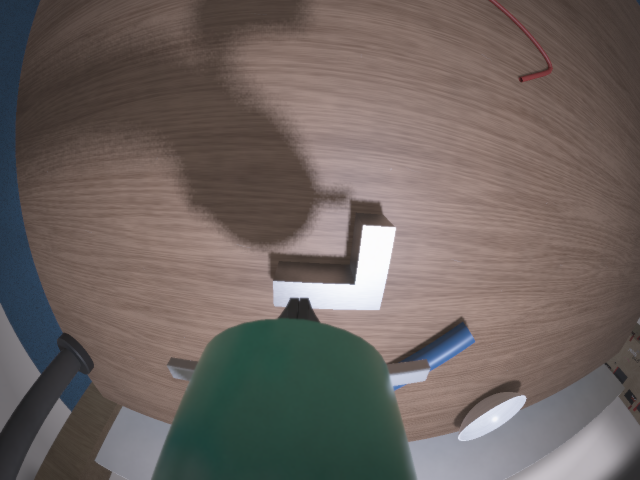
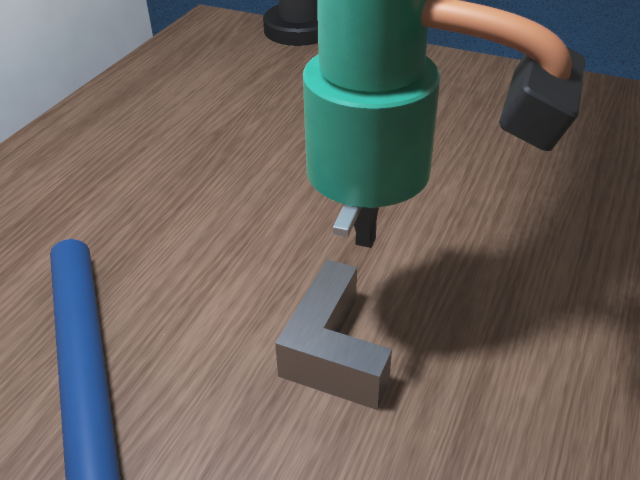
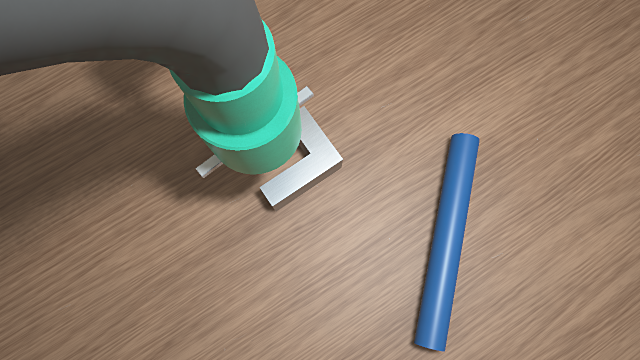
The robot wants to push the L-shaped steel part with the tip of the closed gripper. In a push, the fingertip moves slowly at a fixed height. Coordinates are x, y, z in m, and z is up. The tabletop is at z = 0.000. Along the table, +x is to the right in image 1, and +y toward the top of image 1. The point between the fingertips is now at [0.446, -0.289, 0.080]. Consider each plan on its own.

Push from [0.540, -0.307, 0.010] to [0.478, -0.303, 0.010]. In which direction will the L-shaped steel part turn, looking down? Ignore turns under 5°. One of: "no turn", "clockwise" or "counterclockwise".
no turn

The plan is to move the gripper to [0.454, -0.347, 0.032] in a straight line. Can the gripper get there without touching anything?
Yes

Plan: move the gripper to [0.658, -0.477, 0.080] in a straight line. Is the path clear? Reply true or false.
true
